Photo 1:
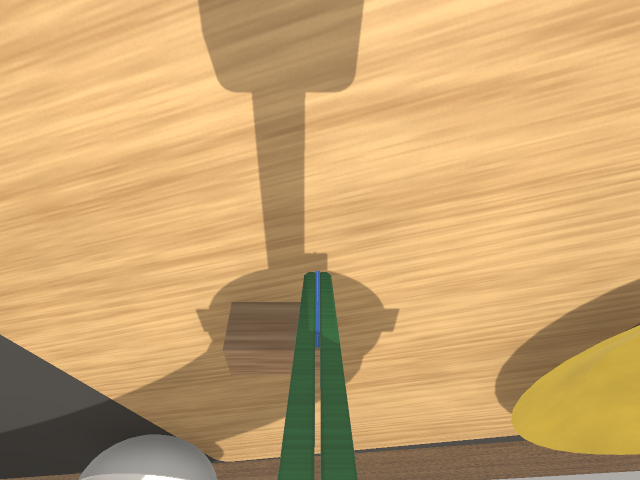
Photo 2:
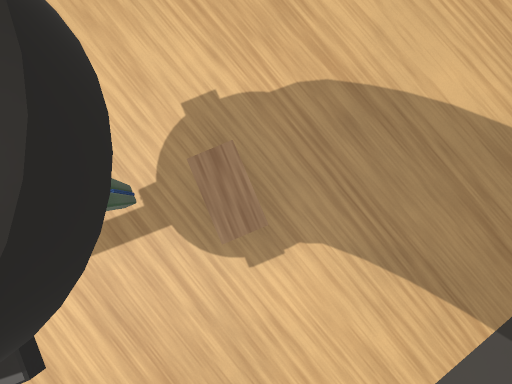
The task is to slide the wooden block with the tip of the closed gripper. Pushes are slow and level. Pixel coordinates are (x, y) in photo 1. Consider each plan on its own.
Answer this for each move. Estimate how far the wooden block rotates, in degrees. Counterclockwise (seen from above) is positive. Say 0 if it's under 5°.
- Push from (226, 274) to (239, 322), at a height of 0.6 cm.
21
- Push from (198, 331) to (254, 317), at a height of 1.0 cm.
-25
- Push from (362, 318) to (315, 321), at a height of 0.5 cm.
0
